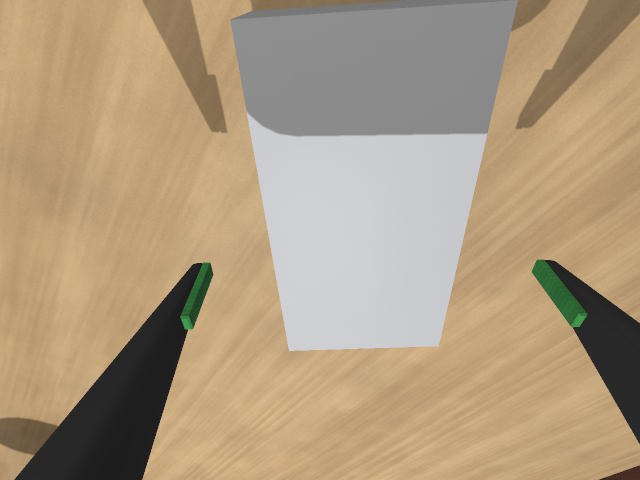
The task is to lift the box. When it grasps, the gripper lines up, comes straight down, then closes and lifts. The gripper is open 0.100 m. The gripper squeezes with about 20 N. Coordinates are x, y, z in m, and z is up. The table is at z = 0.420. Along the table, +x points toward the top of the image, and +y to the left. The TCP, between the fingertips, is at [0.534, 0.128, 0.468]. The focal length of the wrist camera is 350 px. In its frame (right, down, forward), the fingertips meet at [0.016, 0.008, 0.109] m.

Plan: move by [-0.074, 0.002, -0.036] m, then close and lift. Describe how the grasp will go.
The fingers miss it, and close on air.

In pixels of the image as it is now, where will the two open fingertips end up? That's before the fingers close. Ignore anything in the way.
[252, 329] and [444, 328]
